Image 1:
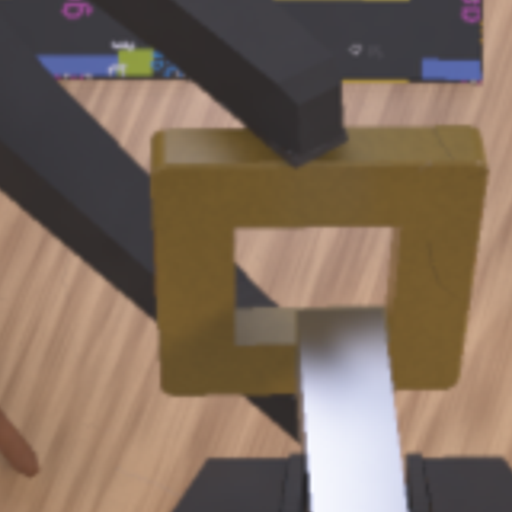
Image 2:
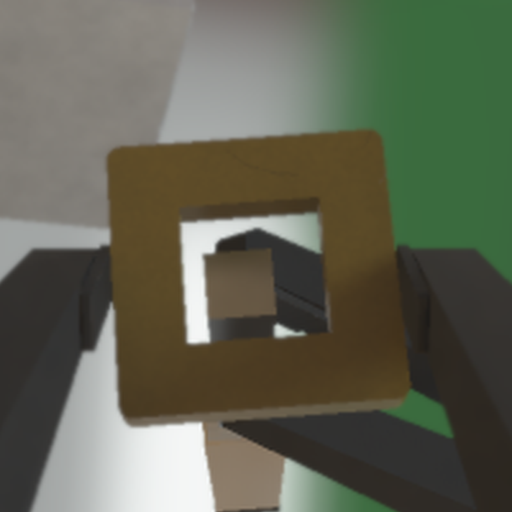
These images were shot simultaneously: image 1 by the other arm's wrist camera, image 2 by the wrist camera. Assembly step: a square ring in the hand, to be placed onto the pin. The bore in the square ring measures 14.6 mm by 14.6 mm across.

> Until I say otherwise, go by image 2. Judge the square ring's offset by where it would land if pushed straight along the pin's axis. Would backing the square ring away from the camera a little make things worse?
No
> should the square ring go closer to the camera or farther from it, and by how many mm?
farther from the camera, 1.6 mm
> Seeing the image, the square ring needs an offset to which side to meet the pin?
The left
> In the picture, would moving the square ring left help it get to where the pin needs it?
Yes
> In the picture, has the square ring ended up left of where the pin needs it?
No
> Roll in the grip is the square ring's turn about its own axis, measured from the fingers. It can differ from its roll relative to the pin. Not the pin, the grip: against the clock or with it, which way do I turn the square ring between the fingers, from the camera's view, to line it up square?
with
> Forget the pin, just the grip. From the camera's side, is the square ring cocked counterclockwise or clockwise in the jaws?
counterclockwise
